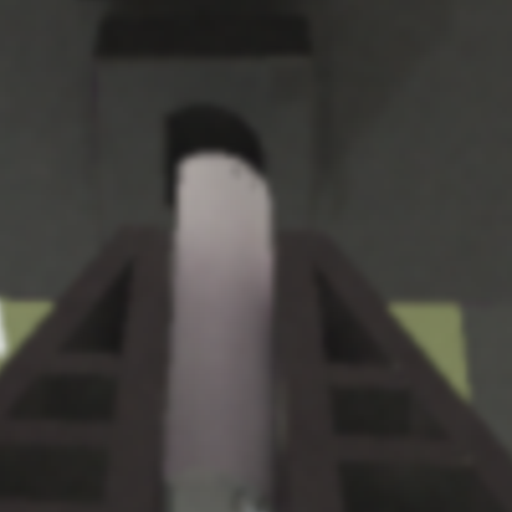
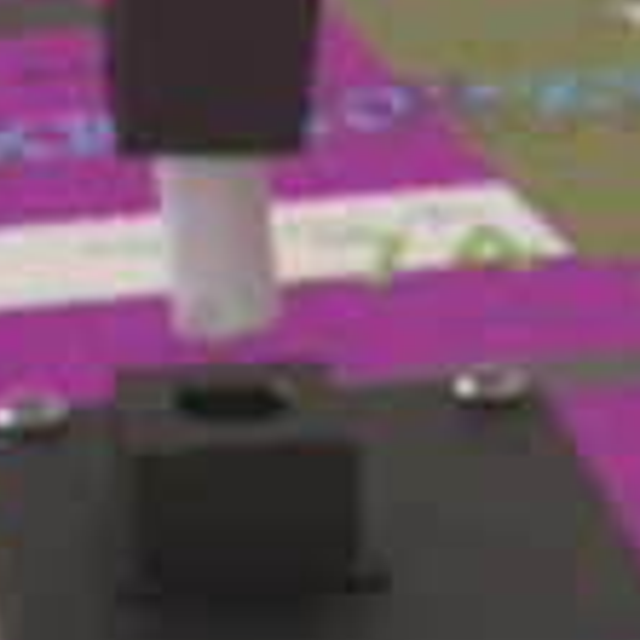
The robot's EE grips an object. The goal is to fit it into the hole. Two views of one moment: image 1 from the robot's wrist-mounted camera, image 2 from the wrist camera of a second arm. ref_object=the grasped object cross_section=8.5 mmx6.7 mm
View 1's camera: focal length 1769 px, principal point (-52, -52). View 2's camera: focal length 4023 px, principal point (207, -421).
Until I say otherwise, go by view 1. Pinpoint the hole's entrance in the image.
(204, 162)
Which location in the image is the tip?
(213, 199)
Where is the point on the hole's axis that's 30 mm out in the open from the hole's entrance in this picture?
(198, 343)
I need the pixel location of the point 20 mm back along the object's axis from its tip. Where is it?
(209, 350)
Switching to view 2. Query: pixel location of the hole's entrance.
(231, 399)
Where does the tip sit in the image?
(229, 322)
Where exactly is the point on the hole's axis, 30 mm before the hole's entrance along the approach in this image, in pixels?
(228, 39)
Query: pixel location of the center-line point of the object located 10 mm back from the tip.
(215, 203)
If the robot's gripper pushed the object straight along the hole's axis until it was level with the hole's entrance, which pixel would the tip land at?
(230, 403)
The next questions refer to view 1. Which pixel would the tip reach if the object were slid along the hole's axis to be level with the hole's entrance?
(213, 164)
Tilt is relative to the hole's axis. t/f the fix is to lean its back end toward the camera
true
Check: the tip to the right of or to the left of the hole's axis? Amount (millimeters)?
0.8 mm right
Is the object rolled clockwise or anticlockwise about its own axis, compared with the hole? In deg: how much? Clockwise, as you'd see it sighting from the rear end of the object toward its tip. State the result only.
1.9° clockwise
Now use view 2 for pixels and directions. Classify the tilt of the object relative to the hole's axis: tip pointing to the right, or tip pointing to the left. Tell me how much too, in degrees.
6.1° right
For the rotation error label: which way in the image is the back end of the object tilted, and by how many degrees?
Left, 6.1°
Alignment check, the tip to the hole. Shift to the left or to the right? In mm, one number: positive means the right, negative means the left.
0.1
